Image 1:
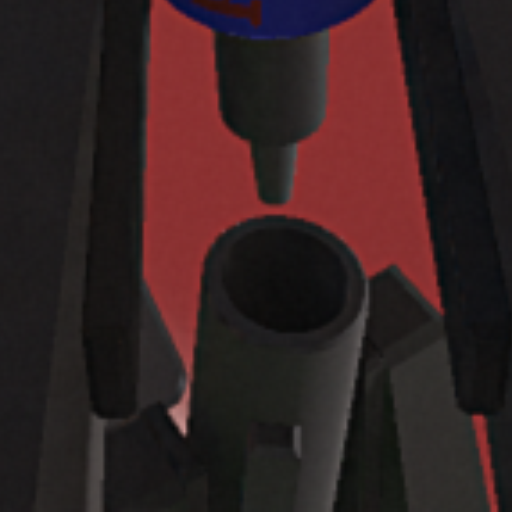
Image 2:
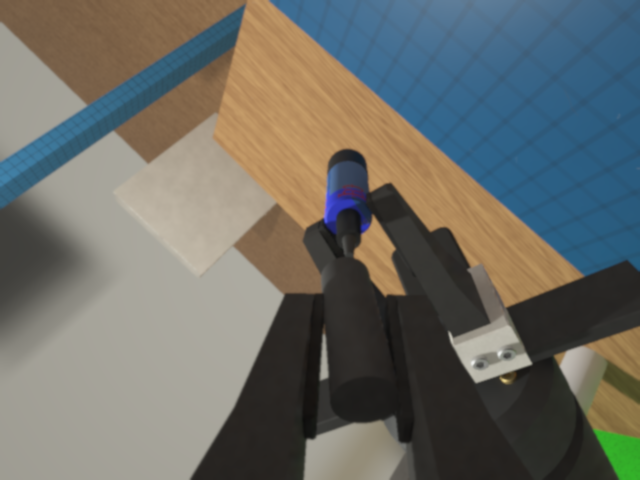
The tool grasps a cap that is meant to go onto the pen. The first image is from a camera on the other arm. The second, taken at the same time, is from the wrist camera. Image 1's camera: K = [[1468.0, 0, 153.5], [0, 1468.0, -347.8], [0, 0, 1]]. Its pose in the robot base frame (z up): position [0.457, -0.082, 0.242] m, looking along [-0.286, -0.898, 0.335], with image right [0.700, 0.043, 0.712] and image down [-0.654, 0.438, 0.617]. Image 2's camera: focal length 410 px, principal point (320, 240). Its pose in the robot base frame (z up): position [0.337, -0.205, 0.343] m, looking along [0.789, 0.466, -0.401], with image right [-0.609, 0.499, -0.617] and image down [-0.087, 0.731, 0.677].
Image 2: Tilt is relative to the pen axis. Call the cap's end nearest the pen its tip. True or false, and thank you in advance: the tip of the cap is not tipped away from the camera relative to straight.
False
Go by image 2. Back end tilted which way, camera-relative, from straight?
Toward the camera.
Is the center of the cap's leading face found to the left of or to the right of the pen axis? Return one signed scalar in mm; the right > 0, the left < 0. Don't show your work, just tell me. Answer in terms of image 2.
-1.2
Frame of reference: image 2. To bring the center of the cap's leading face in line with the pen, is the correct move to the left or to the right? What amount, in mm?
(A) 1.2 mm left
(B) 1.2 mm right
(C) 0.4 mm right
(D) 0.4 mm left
B
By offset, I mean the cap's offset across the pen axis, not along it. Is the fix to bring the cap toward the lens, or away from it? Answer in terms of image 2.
Away from the lens, 0.7 mm.
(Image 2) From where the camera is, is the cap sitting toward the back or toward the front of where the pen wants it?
front
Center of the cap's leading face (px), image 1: (285, 278)
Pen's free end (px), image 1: (274, 193)
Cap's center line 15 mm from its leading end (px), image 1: (265, 424)
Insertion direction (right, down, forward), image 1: [-0.05, -0.90, -0.44]
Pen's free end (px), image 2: (349, 256)
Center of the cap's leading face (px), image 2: (345, 276)
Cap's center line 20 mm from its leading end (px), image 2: (355, 337)
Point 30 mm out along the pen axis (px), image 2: (352, 349)
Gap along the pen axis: 9.1 mm
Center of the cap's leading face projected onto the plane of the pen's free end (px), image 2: (344, 253)
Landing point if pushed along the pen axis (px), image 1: (283, 178)
